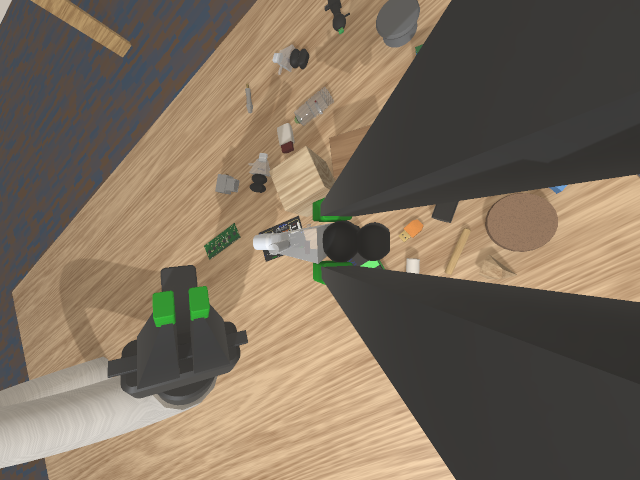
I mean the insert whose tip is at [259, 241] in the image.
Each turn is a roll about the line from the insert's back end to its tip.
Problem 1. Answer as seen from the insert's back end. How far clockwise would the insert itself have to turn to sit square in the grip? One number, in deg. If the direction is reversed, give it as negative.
+7

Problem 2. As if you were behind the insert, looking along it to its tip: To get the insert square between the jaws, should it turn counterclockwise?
No

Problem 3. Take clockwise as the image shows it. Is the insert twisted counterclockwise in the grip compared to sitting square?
Yes
